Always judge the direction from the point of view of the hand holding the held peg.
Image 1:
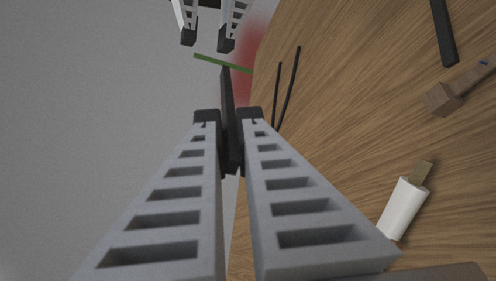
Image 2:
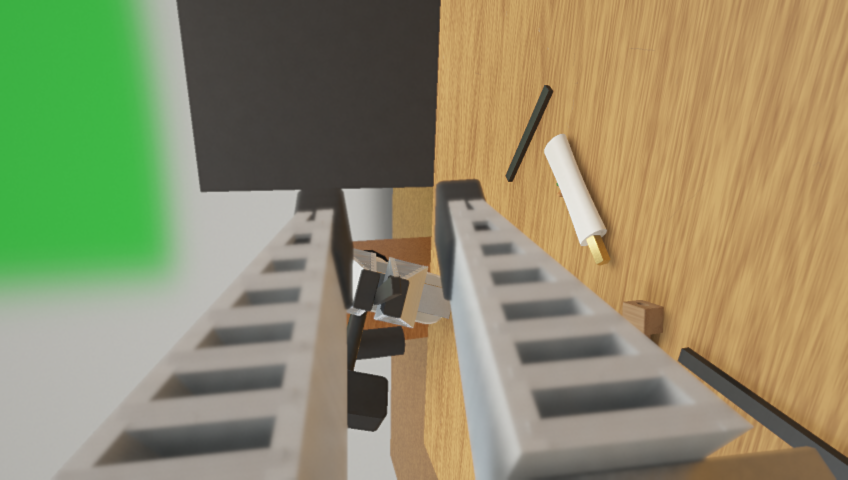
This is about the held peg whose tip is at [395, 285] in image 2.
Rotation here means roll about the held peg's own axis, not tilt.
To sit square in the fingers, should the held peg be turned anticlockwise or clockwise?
Anticlockwise
